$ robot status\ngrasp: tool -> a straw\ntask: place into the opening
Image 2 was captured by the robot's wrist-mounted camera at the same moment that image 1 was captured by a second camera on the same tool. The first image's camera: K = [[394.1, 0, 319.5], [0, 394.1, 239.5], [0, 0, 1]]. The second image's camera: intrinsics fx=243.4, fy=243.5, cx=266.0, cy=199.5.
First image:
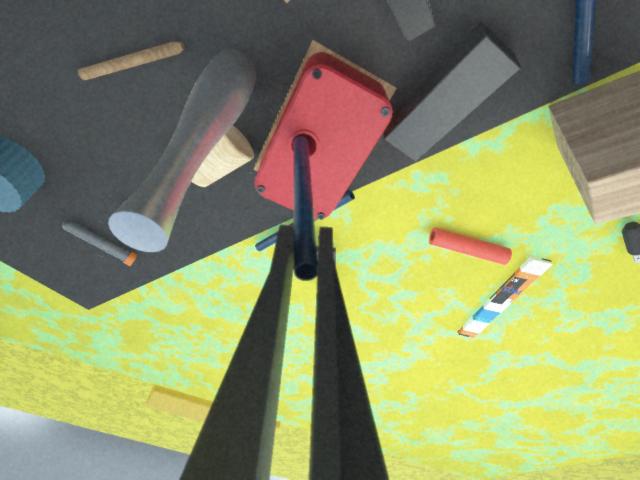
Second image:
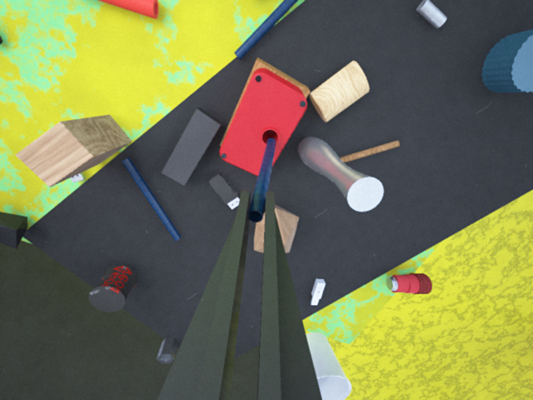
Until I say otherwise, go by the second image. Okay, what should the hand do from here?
Swing the straw's back end 4 deg to the right, pivoting on its tip. Shift the straw 3.0 mm toward the viewer. Then guide it straight in.
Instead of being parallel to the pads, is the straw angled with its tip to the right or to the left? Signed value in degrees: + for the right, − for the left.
4
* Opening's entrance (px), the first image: [303, 145]
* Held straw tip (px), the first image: [300, 143]
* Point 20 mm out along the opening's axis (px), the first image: [301, 161]
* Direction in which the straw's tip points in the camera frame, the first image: [-0.06, -0.59, 0.80]
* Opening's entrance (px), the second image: [270, 137]
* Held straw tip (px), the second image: [271, 142]
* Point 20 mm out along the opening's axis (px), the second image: [269, 146]
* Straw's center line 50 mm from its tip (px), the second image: [265, 168]
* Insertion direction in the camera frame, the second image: [0.02, -0.57, 0.82]
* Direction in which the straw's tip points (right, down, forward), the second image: [0.10, -0.56, 0.82]
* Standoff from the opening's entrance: 3.9 mm
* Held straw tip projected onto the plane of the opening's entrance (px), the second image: [271, 140]
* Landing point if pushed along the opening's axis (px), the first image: [301, 140]
